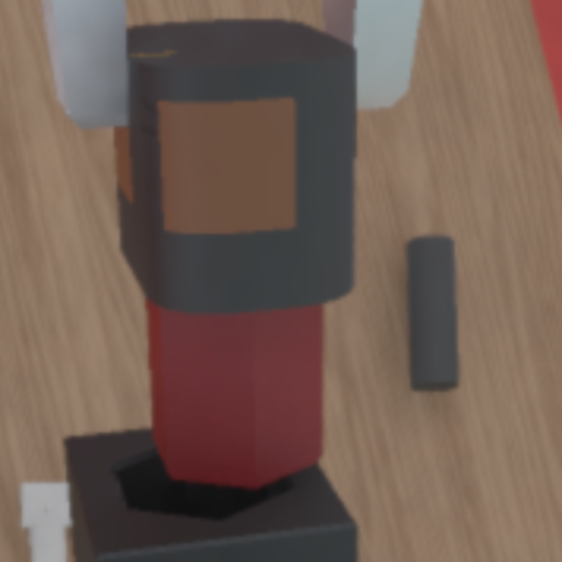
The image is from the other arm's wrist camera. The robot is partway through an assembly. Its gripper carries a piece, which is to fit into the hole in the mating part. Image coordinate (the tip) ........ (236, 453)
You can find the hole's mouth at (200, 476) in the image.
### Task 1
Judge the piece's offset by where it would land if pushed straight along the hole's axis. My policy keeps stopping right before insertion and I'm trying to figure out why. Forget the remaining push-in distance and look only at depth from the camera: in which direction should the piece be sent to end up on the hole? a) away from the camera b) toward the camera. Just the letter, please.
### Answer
b
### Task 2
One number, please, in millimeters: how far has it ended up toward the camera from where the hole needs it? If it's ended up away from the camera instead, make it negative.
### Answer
-2.6 mm
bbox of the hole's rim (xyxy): [116, 440, 286, 516]
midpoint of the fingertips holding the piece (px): (231, 112)
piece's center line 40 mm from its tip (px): (225, 47)
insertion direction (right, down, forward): [0.03, 0.89, 0.45]
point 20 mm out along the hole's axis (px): (193, 286)
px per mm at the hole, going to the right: 9.9
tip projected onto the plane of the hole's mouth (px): (236, 463)
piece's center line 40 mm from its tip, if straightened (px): (225, 49)
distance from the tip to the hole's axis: 4.5 mm
